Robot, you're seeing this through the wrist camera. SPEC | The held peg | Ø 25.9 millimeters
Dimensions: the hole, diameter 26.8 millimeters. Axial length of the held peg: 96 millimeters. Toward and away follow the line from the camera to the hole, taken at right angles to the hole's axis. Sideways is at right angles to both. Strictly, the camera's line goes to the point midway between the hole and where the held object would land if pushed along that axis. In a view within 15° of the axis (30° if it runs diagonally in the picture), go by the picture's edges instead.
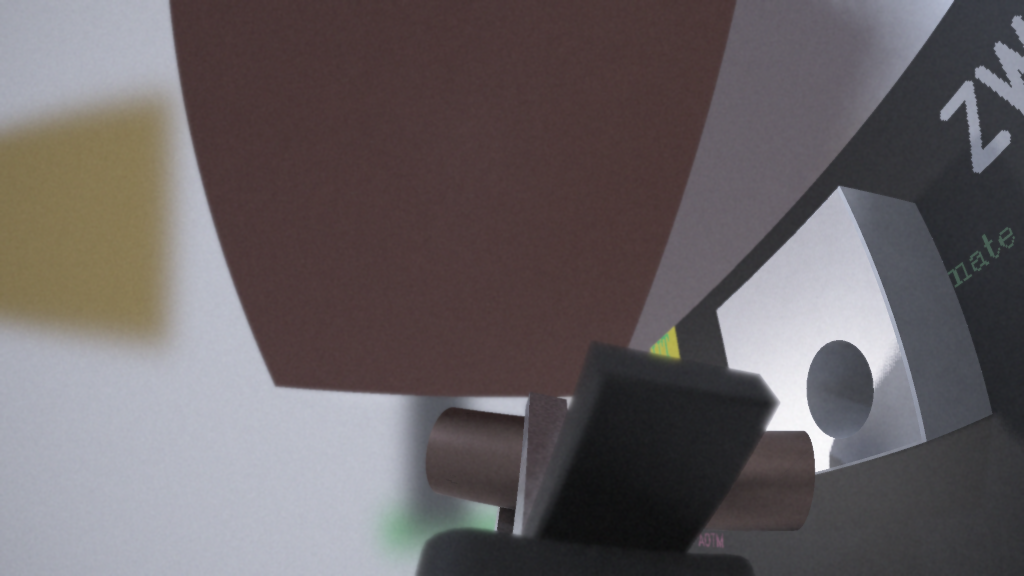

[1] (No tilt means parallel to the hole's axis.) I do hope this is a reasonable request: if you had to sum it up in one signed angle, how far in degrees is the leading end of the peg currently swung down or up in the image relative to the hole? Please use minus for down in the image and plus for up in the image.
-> -9.6°

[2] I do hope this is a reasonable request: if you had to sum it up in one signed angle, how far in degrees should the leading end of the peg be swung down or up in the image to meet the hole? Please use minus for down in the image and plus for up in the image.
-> +9.6°

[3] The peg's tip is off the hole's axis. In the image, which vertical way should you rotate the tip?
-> Up

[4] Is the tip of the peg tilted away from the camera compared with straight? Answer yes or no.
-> no

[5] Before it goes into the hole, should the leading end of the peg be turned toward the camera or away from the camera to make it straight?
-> away

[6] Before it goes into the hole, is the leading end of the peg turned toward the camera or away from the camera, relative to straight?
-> toward

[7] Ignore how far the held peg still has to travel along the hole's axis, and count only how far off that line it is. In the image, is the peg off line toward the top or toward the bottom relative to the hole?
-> Toward the bottom

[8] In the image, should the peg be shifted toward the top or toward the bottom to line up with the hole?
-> Toward the top

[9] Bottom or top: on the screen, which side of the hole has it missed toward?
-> bottom
